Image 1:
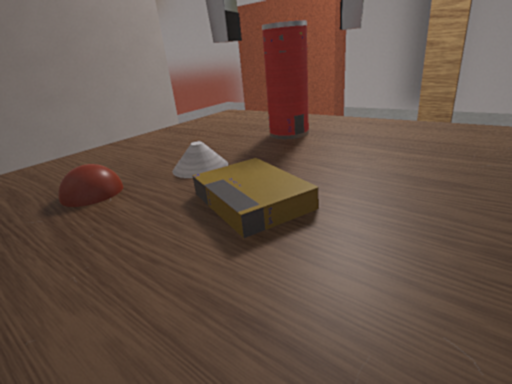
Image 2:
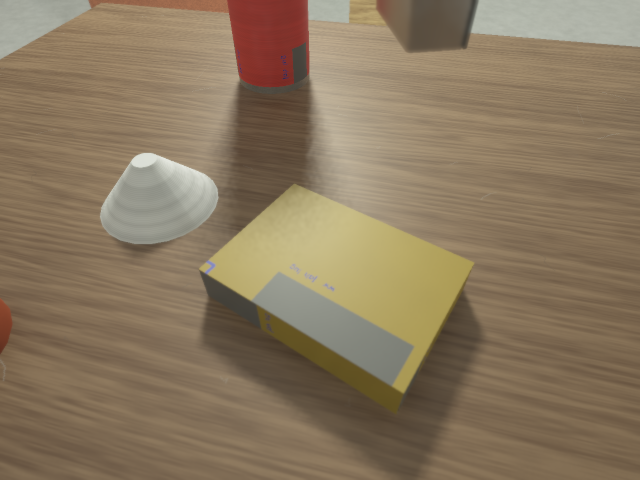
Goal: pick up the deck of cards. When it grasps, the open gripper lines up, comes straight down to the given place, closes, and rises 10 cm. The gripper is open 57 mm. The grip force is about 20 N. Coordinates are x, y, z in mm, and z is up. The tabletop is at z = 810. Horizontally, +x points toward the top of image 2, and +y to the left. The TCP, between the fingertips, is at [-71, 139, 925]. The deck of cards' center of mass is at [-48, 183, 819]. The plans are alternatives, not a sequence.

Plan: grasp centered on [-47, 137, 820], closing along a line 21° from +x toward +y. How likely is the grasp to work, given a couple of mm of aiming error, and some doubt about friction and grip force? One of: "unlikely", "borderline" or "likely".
unlikely

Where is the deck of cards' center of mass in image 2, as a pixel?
[336, 279]

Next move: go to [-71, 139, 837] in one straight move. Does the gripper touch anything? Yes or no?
No
